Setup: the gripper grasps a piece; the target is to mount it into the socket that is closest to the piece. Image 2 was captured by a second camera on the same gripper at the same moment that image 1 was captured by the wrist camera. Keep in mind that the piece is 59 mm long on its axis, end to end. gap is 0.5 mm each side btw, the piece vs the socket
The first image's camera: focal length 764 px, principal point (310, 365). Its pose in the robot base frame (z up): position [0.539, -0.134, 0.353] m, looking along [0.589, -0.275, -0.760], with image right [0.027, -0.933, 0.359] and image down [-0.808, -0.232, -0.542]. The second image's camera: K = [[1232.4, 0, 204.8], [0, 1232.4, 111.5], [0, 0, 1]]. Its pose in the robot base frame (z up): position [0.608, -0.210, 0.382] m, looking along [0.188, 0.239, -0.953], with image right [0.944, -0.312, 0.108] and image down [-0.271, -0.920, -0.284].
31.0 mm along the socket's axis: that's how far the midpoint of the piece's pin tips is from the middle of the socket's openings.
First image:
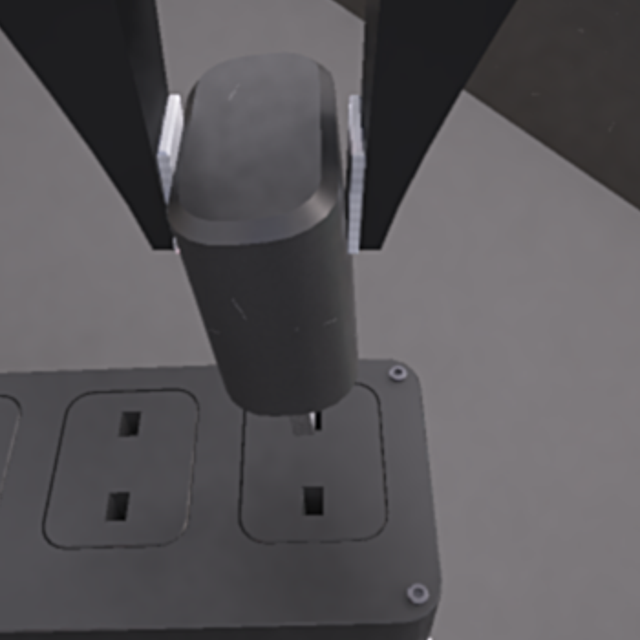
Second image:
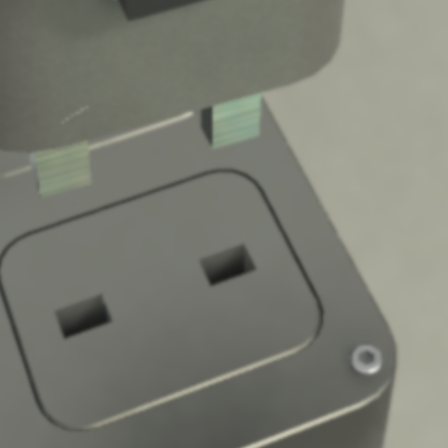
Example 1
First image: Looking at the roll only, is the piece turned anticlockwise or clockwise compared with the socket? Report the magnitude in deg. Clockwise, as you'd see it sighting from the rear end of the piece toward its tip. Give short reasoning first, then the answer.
Across its tip, its midline runs from (294, 379) to (314, 378)
Matched to the socket, that would run from (294, 379) to (314, 378)
So it's rolled about 0°
Answer: 0°
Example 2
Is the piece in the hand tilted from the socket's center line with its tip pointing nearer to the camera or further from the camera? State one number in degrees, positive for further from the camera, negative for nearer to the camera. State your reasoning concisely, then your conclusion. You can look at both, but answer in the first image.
Tip at (304, 378)
50 mm back along its center line: (263, 175)
If it were straight, that would be at (285, 190)
The difference has a component of 18.1 px further from the camera
At about 4.47 px/mm, that's 18.1 / 4.47 = 4.0 mm
Its rear end leans asin(4.0 / 50) = 5° that way, so its tip points nearer to the camera
Answer: -5
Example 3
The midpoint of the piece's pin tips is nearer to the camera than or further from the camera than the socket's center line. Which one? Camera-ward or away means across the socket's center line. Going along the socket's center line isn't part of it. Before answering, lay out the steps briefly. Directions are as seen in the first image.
The first image: tip at (304, 378), socket at (312, 457)
The second image: tip at (147, 157), socket at (156, 290)
Let g be the gap along the axis, d the offset away from the first image's camera, and s the offset to the right in the first image
s ≈ 0.1 mm
In the first image it looks 15.9 mm out along the axis: 0.48 g + 0.88 d = 15.9
In the second image it looks 1.2 mm across the axis (right is positive): 0.95 d + 0.3 s = 1.2
Solving: g = 30.9 mm, d = 1.2 mm
Answer: Further
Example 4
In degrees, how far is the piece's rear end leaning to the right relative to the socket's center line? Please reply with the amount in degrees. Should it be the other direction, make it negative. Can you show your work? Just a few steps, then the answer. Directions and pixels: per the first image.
Tip at (304, 378)
50 mm back along its center line: (263, 175)
If it were straight, that would be at (285, 190)
The difference has a component of 20.9 px to the left
At about 6.62 px/mm, that's 20.9 / 6.62 = 3.2 mm
Its rear end leans asin(3.2 / 50) = 4° that way, so its tip points to the right
Answer: -4
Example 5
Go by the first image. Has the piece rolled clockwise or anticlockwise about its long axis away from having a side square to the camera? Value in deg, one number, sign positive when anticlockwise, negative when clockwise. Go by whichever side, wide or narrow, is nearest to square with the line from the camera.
-9
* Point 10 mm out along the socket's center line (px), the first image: (310, 436)
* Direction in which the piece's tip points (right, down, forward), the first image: [0.12, 0.63, 0.76]
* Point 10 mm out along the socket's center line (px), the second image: (150, 252)
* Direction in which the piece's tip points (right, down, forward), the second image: [0.00, 0.70, 0.72]
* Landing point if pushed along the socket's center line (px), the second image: (164, 287)
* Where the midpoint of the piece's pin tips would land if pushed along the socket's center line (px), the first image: (312, 452)
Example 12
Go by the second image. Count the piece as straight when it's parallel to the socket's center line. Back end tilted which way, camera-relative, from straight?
Away from the camera.
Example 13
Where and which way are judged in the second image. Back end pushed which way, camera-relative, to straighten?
Toward the camera.
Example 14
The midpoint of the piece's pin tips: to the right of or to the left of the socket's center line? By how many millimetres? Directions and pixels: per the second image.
1.2 mm right
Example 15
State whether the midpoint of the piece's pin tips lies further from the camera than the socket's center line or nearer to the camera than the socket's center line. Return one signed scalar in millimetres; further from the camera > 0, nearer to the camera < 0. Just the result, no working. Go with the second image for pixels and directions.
0.3
